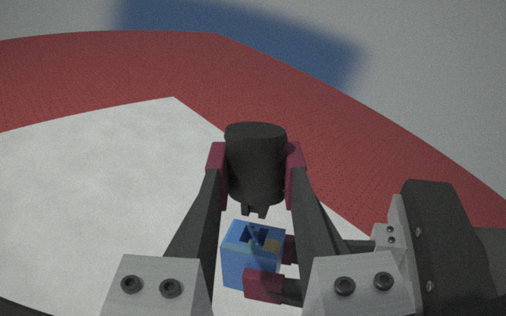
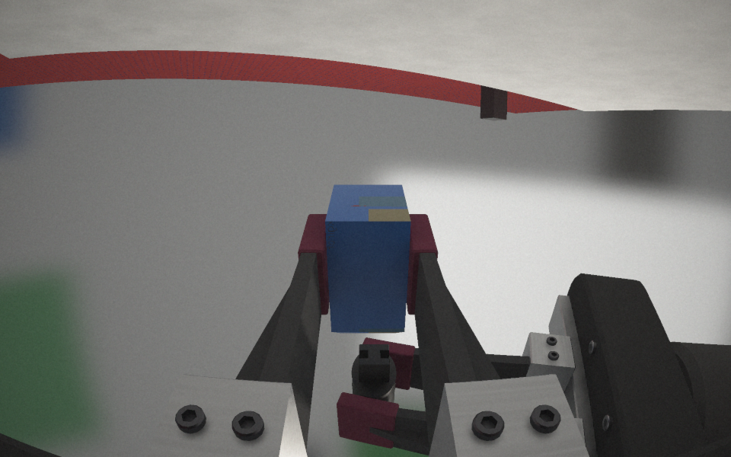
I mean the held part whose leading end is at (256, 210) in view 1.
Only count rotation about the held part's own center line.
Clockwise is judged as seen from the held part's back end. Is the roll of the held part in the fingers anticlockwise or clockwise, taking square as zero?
clockwise
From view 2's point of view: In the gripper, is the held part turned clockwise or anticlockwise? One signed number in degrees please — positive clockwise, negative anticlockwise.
-15
